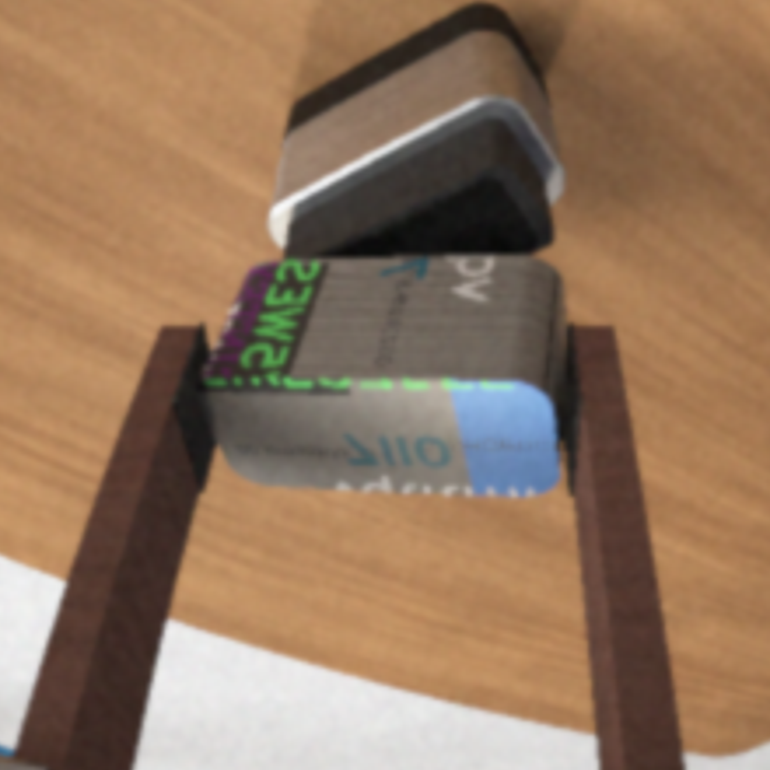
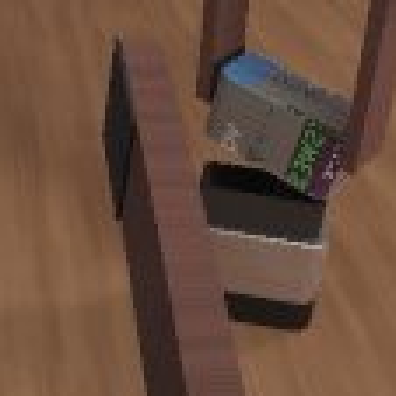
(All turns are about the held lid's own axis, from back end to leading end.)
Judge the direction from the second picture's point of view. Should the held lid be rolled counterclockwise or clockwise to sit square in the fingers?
Clockwise
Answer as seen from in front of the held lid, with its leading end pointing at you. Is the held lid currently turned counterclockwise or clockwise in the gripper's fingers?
Clockwise
